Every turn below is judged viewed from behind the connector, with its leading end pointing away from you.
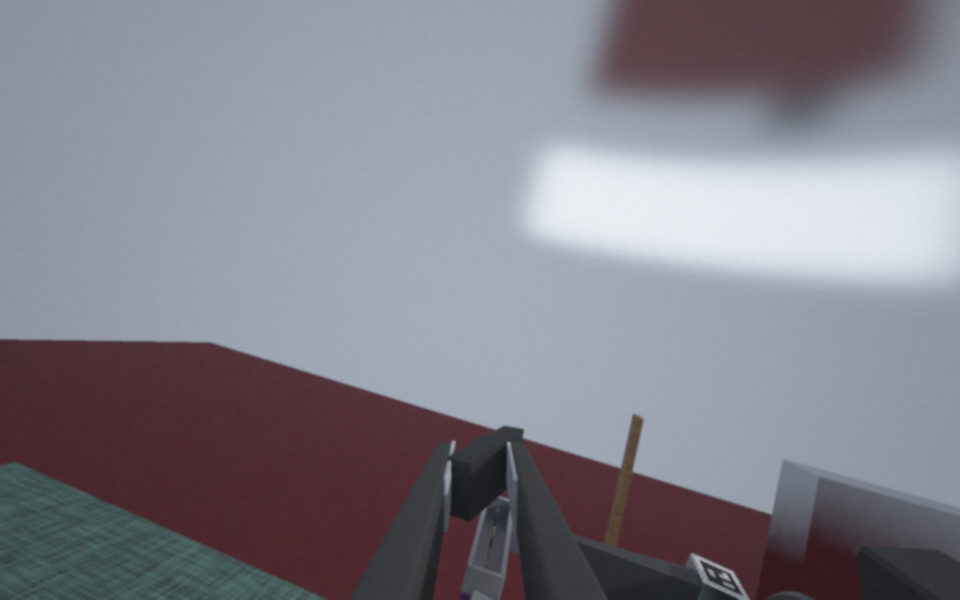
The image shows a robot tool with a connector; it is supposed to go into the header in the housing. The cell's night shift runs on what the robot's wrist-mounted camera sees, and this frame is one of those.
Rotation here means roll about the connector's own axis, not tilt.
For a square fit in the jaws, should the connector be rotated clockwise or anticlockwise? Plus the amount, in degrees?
anticlockwise, 30 degrees
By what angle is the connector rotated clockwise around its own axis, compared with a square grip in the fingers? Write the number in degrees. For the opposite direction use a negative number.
30
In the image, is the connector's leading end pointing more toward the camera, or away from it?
away
